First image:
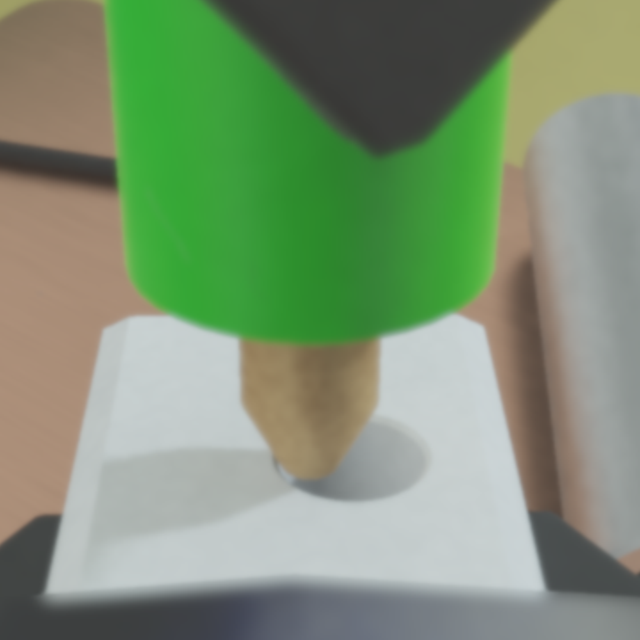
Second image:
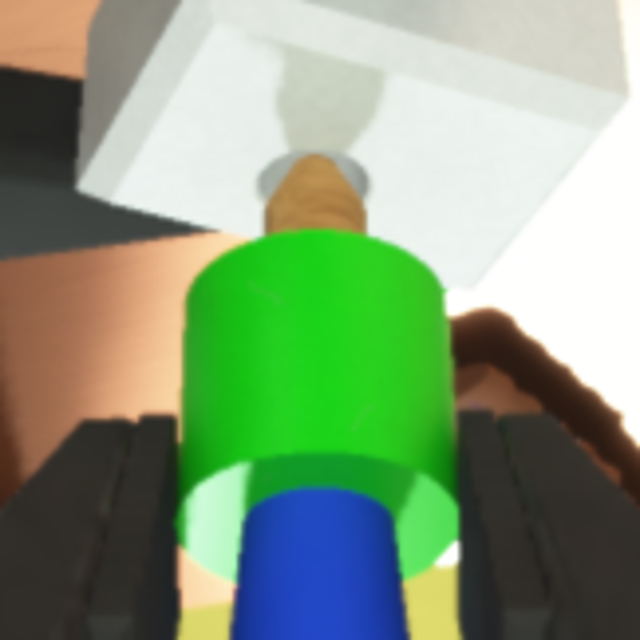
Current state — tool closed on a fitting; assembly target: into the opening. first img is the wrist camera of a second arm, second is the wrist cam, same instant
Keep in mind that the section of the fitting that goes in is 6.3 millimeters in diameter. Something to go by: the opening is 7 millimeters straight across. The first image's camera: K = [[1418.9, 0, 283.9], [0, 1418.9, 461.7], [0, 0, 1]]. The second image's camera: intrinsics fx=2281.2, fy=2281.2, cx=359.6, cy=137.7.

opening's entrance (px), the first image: x=351, y=454
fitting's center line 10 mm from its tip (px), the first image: x=309, y=269
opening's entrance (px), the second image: x=314, y=188
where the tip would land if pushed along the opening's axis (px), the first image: x=309, y=465
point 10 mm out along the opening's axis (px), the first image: x=355, y=262
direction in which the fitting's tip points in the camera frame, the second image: [-0.02, -0.77, 0.64]
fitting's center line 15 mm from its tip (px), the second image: x=316, y=370
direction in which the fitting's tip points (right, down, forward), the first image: [0.01, 0.82, 0.57]
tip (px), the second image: x=314, y=167
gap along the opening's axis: 0 mm
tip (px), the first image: x=309, y=462
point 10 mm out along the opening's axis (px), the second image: x=315, y=319
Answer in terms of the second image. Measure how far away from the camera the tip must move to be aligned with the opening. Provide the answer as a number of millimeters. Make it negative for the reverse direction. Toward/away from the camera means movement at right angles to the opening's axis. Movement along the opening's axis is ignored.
2
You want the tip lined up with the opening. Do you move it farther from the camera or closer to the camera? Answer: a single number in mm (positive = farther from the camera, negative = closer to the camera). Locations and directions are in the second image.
2
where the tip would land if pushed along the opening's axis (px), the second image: x=314, y=166
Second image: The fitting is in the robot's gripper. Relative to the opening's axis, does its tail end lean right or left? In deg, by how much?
0°
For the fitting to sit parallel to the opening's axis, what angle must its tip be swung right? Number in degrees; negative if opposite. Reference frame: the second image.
0
